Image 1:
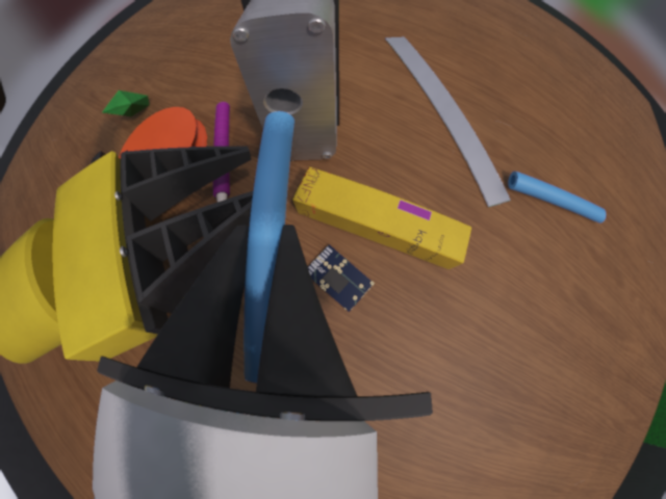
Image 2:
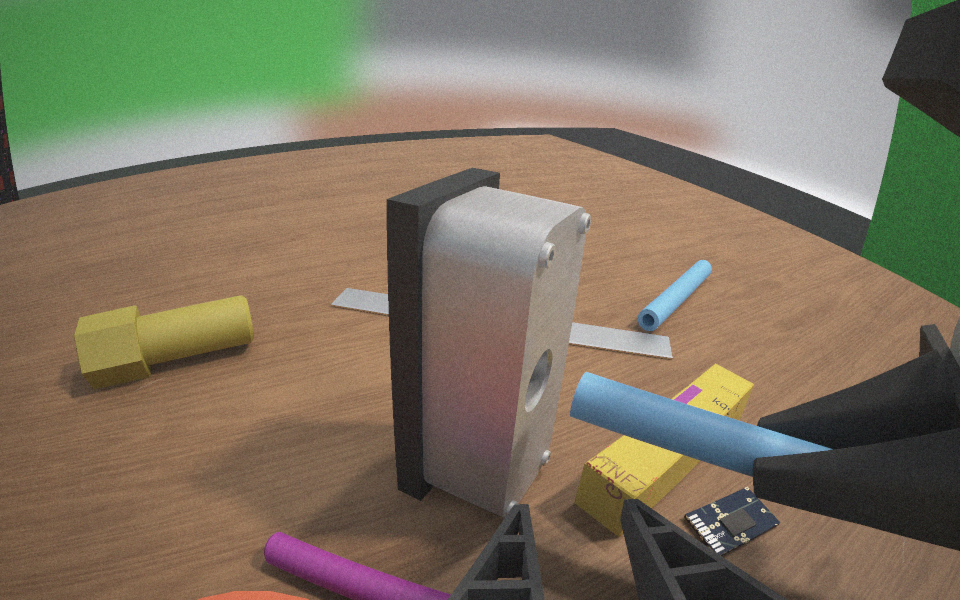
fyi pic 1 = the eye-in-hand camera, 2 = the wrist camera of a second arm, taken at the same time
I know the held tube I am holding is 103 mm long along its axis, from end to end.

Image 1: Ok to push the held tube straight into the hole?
Yes. It's lined up and straight, so slide it straight in.
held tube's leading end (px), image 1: x=279, y=121
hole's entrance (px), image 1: x=282, y=102
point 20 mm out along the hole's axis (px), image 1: x=277, y=135
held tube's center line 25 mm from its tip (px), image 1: x=273, y=168
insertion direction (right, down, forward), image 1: [0.00, -0.97, 0.25]
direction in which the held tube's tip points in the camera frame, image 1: [0.00, -0.97, 0.25]
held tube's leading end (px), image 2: x=578, y=394
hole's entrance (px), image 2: x=539, y=380
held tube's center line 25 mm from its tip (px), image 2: x=666, y=423
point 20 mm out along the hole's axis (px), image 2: x=607, y=403
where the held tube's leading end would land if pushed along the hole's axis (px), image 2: x=539, y=380
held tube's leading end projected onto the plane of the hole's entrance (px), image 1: x=283, y=102
